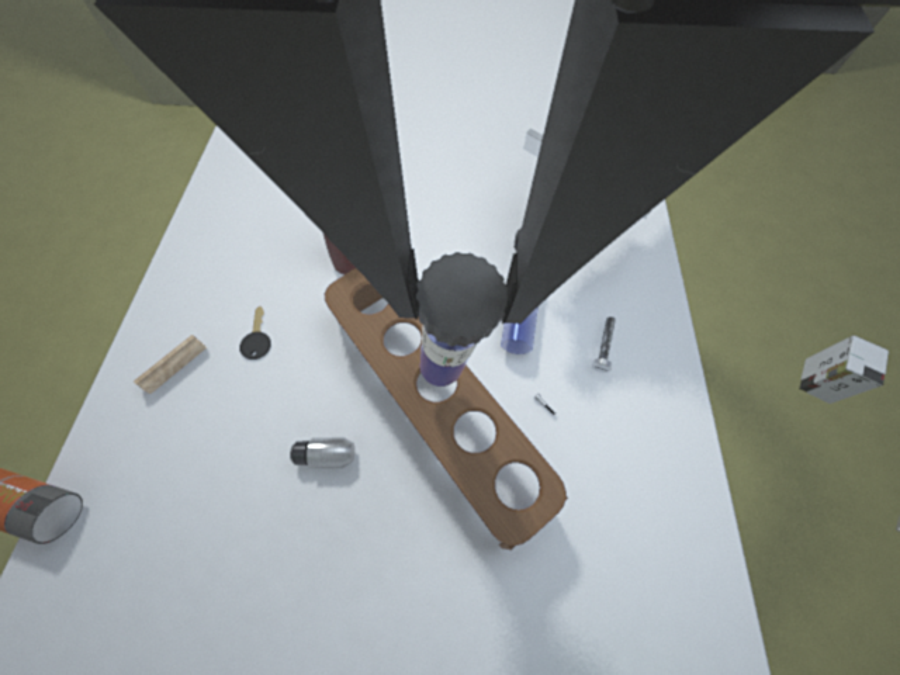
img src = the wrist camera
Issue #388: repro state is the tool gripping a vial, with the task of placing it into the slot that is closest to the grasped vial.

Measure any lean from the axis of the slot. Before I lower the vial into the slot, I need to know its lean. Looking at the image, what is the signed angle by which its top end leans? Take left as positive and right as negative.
-4.0°
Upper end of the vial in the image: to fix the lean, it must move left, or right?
left
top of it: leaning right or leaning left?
right
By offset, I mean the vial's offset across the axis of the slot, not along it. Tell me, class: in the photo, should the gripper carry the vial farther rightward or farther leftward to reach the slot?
It should carry it farther leftward.
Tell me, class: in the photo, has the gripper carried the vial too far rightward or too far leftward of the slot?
It has carried it too far rightward.
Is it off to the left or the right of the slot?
right
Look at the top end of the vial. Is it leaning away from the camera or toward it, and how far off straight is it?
Toward the camera, 9.6 degrees
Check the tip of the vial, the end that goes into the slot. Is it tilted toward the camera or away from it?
Away from it
